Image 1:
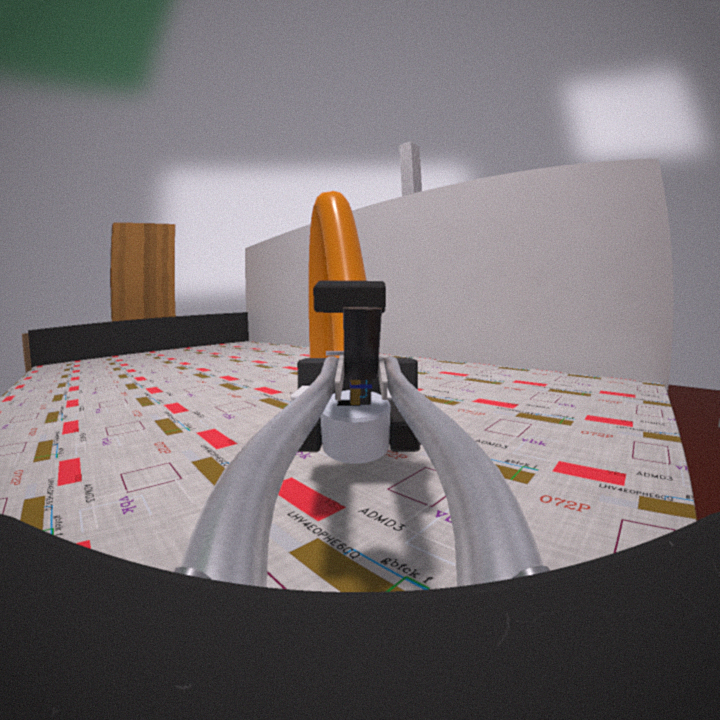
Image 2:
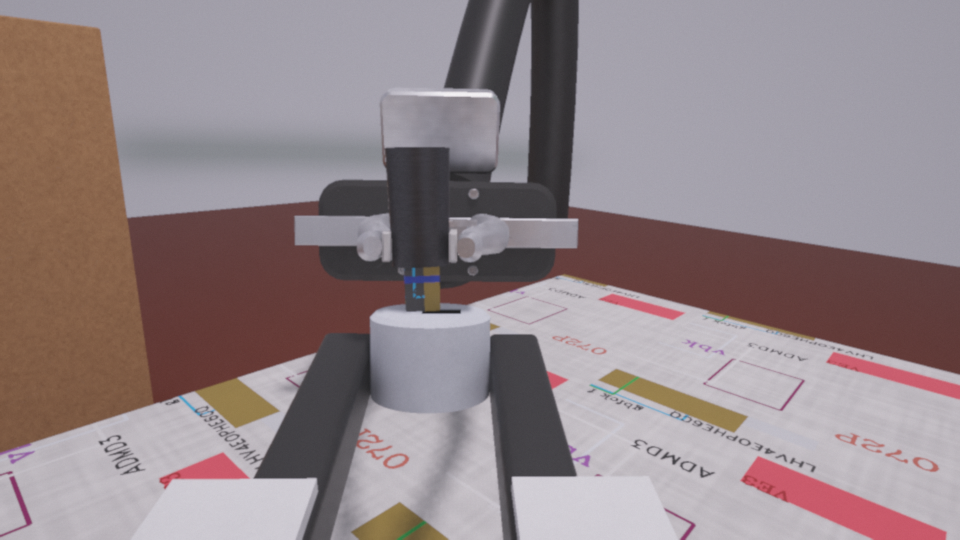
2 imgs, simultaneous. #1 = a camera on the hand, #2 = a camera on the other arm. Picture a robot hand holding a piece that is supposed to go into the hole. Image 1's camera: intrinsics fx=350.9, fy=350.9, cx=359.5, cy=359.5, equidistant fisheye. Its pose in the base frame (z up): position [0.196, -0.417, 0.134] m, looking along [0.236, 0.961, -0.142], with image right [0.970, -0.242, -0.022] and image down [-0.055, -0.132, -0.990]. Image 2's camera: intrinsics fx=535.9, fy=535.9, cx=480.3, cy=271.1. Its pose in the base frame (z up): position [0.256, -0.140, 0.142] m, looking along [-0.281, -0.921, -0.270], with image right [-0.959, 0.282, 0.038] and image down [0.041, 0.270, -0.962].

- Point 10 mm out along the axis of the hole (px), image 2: [442, 273]
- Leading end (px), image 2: [422, 309]
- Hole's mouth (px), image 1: [348, 402]
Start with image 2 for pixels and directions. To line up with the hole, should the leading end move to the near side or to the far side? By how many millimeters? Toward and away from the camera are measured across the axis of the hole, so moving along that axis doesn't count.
1.3 mm to the near side
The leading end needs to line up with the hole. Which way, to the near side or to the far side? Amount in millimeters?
1.3 mm to the near side
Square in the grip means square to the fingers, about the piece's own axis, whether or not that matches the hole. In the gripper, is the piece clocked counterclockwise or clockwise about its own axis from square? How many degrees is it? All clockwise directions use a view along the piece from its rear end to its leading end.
7° counterclockwise
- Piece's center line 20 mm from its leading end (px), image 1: [361, 358]
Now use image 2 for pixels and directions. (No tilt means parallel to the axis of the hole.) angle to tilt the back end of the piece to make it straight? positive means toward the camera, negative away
-4°
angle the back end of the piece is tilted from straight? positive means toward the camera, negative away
+4°
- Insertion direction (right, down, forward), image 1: [0.00, 0.95, 0.32]
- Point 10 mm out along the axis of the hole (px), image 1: [348, 381]
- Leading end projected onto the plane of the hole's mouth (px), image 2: [422, 310]
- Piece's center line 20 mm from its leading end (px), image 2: [420, 233]
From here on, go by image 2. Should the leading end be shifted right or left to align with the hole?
Right
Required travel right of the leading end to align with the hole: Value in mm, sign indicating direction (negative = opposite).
5.0
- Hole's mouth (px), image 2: [441, 311]
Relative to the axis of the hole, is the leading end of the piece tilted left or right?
Right
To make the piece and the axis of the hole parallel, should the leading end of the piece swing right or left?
Left
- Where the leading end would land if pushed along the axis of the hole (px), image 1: [360, 403]
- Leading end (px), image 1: [360, 402]
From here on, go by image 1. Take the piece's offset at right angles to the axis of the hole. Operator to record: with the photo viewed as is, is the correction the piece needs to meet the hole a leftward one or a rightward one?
Leftward
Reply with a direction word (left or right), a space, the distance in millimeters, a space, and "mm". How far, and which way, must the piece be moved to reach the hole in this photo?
left 5.0 mm
